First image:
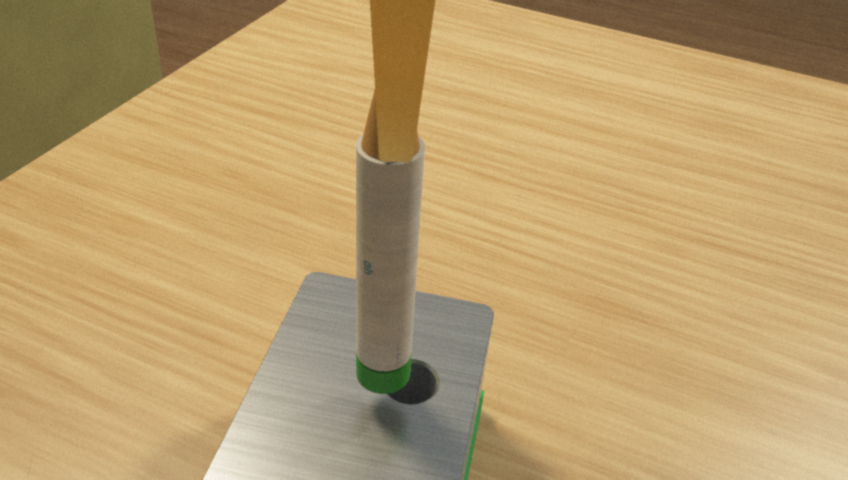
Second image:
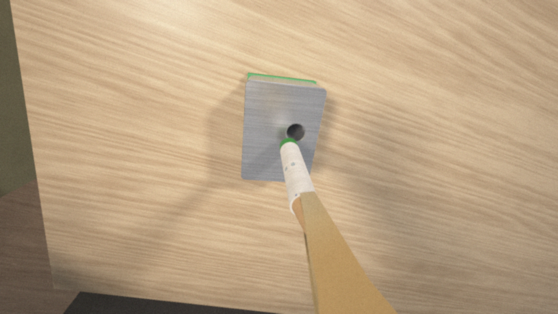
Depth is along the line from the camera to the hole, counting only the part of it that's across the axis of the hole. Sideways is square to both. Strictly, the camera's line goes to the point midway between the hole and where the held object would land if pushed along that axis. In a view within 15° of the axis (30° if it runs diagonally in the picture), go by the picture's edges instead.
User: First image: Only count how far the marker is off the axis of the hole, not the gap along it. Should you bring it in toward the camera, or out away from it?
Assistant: Out away from it

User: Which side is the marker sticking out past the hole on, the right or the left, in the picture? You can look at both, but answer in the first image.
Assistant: left

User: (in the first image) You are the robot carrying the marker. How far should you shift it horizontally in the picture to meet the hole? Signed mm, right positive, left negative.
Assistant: +8.6 mm
